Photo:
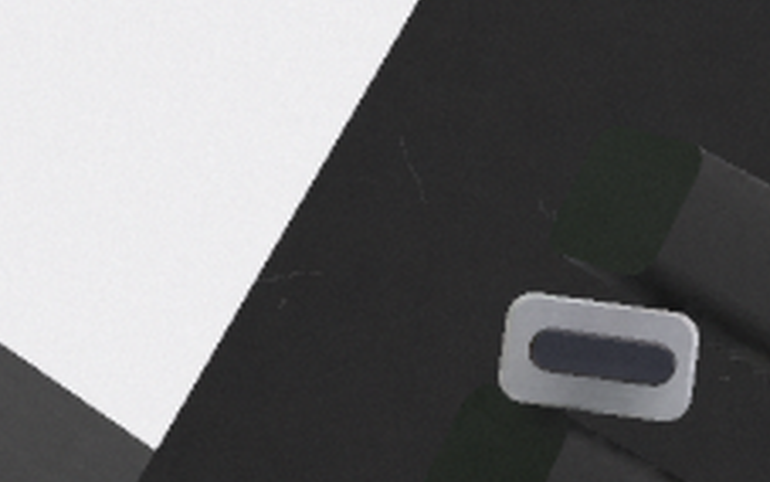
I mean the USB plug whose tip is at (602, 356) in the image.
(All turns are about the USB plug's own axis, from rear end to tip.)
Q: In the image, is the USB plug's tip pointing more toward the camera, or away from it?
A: Toward
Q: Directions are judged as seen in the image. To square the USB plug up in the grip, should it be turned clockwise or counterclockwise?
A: Clockwise
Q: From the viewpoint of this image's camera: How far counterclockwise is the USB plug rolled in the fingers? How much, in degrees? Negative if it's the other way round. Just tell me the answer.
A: +19
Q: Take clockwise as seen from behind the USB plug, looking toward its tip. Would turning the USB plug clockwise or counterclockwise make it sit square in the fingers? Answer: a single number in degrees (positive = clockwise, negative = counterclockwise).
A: -19
